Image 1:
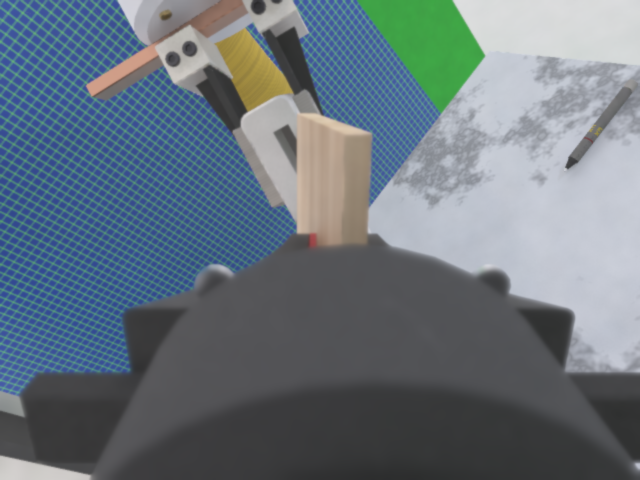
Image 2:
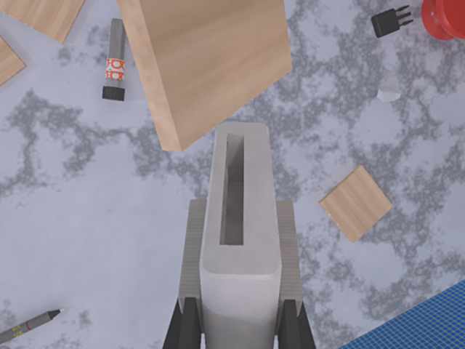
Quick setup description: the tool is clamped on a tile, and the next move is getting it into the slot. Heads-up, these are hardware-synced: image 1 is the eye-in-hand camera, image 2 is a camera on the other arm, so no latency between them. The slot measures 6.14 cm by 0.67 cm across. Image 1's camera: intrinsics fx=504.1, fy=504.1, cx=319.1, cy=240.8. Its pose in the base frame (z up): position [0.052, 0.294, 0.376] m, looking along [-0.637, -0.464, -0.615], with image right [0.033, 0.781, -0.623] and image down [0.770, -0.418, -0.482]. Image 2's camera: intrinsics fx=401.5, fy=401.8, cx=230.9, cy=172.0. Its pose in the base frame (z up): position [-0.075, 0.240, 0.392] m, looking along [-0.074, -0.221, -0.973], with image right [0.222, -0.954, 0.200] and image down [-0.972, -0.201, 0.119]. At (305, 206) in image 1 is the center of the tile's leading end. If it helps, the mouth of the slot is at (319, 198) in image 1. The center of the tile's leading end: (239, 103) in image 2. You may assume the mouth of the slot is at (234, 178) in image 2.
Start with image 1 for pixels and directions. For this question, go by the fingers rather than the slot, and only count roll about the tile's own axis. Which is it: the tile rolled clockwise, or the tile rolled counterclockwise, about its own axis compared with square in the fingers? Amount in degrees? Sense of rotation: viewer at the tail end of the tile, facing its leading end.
Clockwise, 1°
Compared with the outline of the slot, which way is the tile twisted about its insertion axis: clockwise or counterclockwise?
It's twisted clockwise.
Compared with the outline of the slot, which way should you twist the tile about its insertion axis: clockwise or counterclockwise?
Twist it counterclockwise.
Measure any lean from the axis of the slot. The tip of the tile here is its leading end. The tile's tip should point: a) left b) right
b
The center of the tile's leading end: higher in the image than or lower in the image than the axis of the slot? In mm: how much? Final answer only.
Higher, 3.7 mm
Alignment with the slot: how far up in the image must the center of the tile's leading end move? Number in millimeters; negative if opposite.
-3.7
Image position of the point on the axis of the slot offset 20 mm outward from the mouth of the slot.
(317, 210)
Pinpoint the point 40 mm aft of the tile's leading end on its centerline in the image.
(332, 243)
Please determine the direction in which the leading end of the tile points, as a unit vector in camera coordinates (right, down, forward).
[-0.20, -0.30, 0.93]
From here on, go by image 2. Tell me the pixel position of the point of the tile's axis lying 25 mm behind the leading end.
(220, 9)
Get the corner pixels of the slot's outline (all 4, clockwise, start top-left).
(227, 132), (244, 133), (243, 245), (219, 245)
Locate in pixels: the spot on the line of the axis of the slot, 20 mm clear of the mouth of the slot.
(234, 125)
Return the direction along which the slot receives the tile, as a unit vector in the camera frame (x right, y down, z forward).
[0.00, 0.82, 0.58]
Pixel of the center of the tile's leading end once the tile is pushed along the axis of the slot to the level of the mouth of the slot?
(238, 187)
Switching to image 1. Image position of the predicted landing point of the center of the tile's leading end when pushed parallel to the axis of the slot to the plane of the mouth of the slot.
(310, 189)
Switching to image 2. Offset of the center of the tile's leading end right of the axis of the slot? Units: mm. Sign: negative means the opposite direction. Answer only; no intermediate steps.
1.4
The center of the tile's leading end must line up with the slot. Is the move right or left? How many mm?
Left, 1.4 mm
